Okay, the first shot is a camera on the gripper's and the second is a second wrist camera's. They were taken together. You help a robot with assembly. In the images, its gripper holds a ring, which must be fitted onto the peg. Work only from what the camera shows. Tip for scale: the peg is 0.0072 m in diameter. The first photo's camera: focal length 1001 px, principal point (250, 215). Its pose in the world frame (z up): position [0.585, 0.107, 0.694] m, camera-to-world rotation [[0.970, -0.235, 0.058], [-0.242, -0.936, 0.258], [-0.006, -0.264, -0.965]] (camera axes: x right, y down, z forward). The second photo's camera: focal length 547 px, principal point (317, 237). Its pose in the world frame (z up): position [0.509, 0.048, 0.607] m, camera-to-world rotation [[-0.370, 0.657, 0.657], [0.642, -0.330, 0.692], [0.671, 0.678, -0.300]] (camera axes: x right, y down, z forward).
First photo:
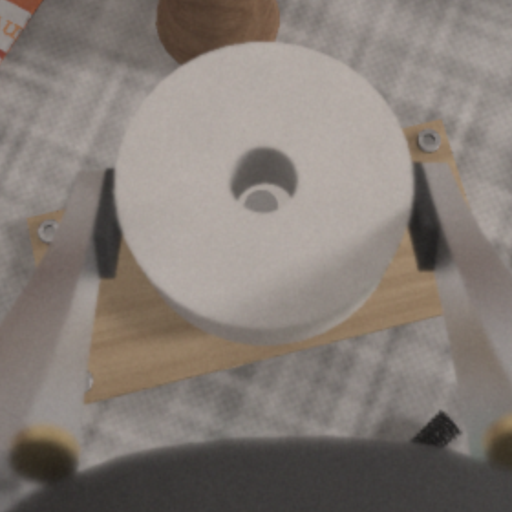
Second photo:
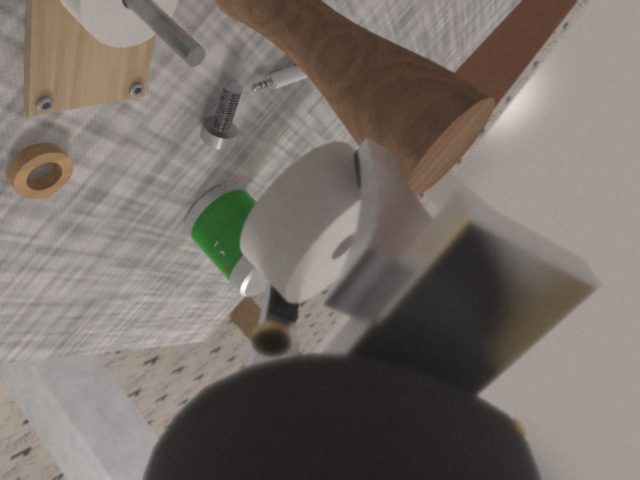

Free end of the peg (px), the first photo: (261, 206)
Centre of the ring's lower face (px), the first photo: (265, 213)
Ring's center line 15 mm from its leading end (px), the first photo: (263, 183)
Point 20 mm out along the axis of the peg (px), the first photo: (261, 177)
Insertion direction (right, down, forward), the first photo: [0.01, 0.26, 0.96]
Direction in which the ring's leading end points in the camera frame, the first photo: [0.03, 0.26, 0.97]
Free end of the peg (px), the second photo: (196, 57)
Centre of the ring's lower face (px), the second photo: (298, 202)
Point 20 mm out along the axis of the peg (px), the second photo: (236, 95)
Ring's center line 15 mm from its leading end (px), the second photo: (340, 242)
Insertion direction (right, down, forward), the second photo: [-0.67, -0.68, 0.30]
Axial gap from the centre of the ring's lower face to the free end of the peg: 0.0660 m
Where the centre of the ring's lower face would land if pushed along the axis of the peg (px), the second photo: (146, 50)
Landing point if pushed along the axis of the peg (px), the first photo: (262, 298)
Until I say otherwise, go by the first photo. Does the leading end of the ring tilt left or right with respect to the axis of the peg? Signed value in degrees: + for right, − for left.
1
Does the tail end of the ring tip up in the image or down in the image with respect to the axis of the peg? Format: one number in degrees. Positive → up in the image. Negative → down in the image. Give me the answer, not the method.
0
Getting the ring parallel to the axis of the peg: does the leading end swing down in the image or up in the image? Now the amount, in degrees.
0°
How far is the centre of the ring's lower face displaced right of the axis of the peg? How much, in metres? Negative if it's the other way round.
0.0003
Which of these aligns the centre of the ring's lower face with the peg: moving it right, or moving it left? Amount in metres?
Left, 0.0003 m
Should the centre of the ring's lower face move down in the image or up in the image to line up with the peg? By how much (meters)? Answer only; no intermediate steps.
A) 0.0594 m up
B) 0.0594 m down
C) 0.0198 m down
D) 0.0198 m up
D
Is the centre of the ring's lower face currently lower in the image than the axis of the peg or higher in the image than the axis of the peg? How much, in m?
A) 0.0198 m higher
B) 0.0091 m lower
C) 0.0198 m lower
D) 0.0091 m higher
C
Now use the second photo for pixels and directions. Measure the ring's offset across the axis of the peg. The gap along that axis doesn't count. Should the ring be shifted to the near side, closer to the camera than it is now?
No
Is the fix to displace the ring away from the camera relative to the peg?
Yes
